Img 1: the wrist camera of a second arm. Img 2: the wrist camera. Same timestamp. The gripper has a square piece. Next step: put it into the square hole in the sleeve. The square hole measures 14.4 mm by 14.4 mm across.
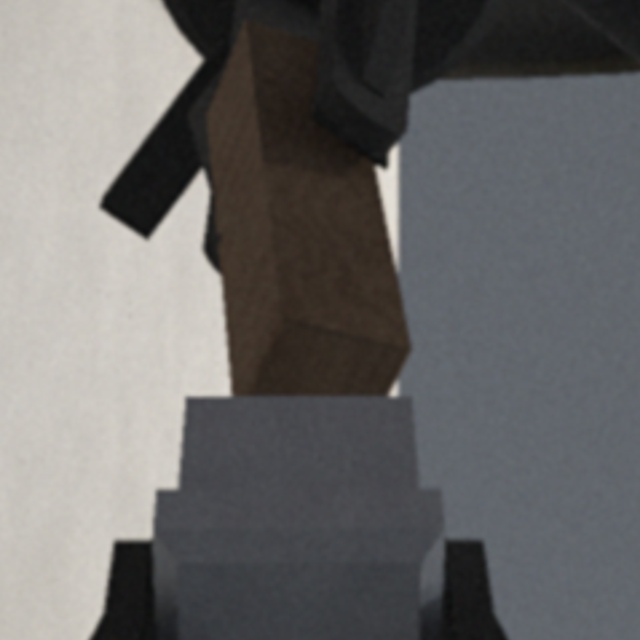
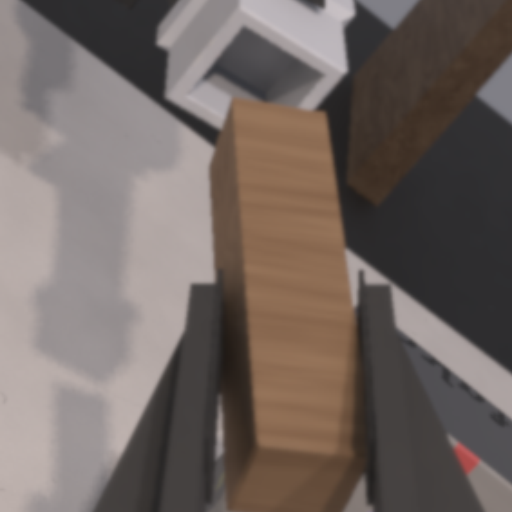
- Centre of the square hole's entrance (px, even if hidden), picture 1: (298, 487)
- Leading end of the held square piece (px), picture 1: (322, 389)
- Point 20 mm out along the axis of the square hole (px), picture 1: (298, 370)
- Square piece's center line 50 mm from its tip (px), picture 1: (283, 113)
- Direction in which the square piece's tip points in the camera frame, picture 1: [0.08, 0.61, -0.79]
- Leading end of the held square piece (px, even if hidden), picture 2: (266, 138)
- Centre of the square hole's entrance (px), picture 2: (255, 85)
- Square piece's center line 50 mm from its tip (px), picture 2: (294, 433)
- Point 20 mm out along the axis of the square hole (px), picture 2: (256, 163)
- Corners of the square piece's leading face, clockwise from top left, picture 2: (234, 97), (321, 112), (296, 176), (212, 163)
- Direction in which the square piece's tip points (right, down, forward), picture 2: [-0.06, -0.67, 0.74]
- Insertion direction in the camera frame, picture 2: [-0.01, -0.56, 0.83]
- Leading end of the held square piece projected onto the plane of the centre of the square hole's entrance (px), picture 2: (264, 75)
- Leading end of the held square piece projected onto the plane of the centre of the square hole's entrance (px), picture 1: (324, 487)

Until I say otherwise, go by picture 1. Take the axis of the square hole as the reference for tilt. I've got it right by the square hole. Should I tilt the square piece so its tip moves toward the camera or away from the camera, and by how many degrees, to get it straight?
Tip toward the camera, 6.9°

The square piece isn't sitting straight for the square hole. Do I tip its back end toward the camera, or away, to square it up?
Away

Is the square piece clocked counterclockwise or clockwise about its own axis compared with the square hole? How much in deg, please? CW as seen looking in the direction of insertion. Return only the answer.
Counterclockwise, 20.6 degrees

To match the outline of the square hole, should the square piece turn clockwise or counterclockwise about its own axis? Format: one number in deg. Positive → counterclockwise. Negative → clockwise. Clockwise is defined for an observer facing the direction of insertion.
-20.6

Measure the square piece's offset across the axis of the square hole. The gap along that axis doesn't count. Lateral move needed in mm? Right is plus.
-2.2 mm

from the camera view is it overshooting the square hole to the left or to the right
to the right

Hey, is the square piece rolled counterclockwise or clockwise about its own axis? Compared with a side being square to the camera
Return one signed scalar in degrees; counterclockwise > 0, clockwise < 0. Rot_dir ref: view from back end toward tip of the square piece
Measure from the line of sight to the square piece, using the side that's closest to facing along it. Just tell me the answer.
27.6

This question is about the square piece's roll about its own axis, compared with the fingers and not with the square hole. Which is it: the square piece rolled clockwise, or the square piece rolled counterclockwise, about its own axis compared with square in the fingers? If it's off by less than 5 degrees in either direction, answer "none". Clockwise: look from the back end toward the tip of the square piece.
Clockwise

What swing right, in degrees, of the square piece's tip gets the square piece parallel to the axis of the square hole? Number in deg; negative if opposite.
-4.4

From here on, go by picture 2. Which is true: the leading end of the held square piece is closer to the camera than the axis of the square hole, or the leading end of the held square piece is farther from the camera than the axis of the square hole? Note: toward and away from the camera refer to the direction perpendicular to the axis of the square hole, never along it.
Closer

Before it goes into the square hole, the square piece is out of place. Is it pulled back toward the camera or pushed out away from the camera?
Pulled back
